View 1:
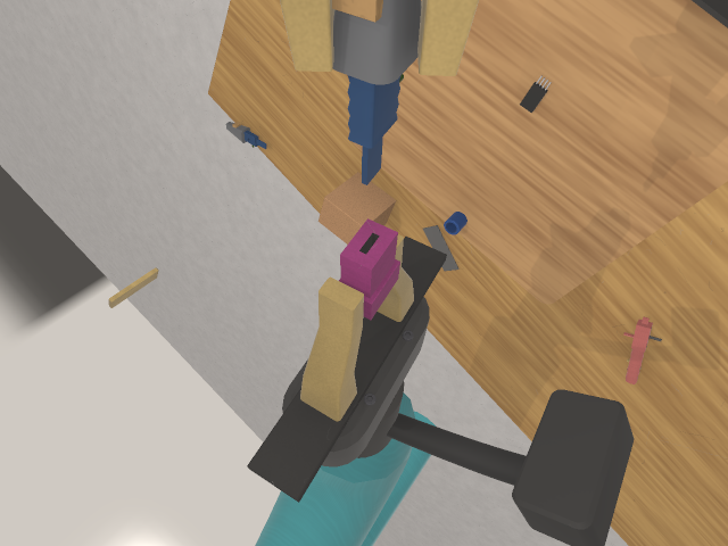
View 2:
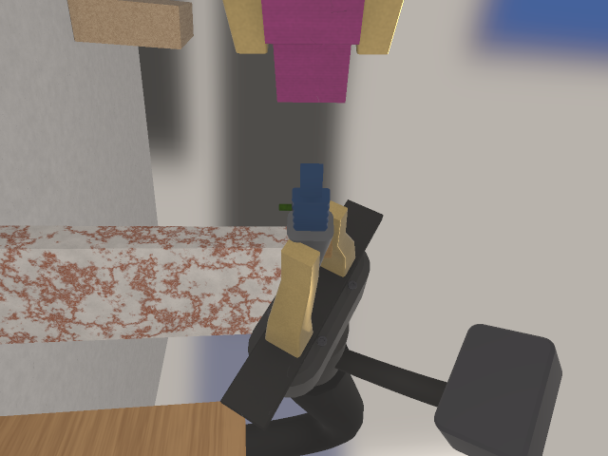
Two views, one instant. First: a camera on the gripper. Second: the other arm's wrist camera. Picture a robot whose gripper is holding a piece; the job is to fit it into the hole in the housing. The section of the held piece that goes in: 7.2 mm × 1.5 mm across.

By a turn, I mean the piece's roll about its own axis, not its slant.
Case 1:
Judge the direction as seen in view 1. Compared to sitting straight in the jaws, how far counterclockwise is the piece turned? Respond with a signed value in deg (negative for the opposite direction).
-28

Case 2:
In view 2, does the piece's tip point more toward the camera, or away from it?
toward
